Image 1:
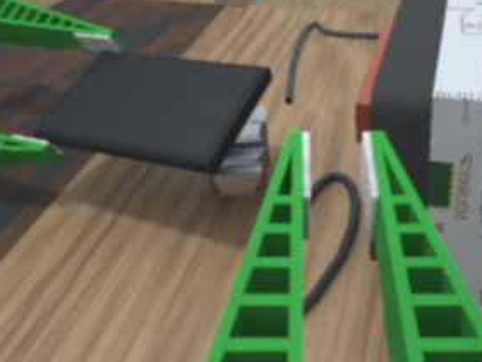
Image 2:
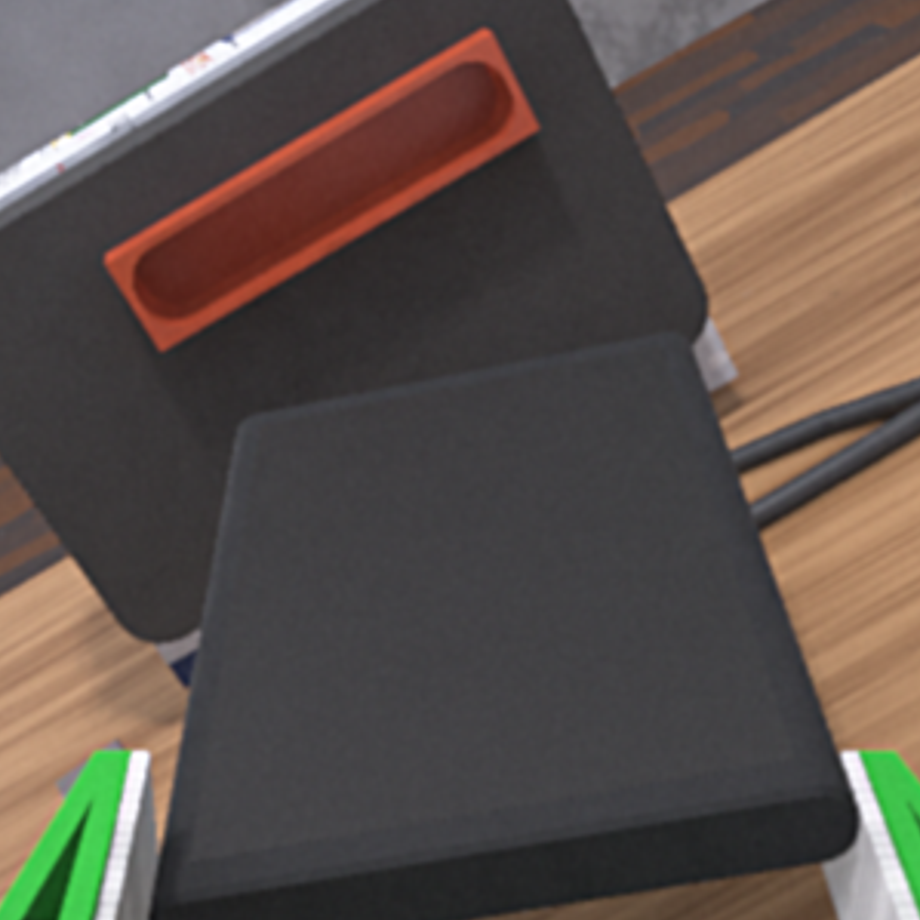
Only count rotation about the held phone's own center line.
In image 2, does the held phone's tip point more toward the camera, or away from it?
Away

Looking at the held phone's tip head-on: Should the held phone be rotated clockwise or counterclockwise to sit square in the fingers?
Counterclockwise
